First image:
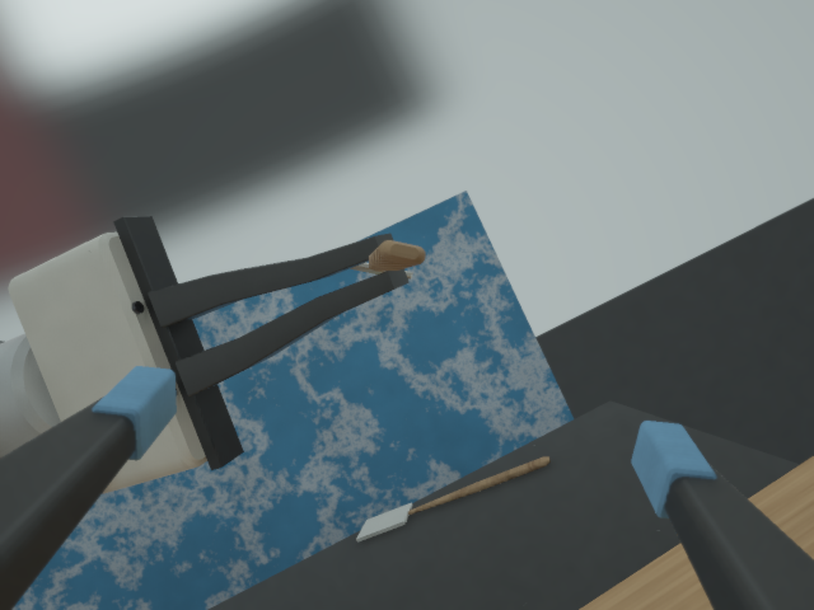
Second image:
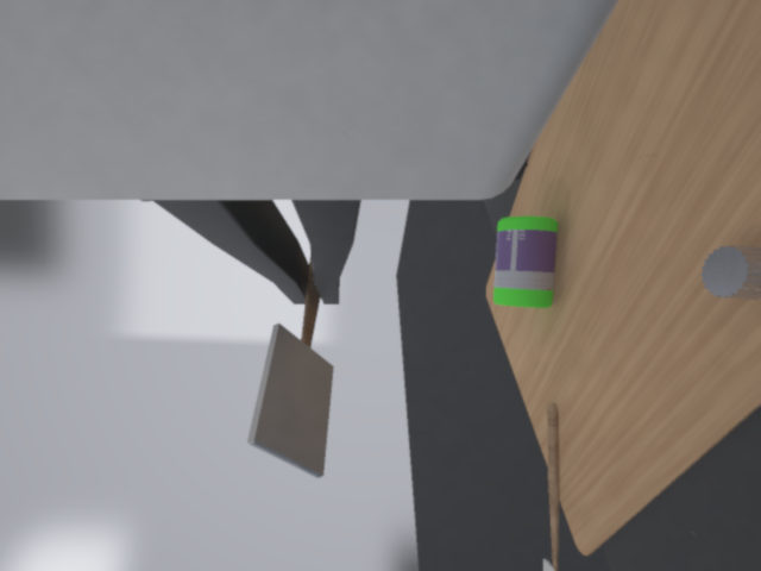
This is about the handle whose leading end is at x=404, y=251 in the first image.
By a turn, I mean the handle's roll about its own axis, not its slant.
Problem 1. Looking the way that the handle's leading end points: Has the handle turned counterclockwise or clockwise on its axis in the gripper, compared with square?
Counterclockwise
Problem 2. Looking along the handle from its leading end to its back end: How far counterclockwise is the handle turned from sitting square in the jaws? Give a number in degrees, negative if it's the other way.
-32
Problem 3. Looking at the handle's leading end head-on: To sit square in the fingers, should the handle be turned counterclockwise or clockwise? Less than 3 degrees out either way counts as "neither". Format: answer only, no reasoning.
Counterclockwise
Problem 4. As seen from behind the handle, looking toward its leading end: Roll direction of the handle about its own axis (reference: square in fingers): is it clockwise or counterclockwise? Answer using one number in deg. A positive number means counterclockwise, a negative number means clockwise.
32
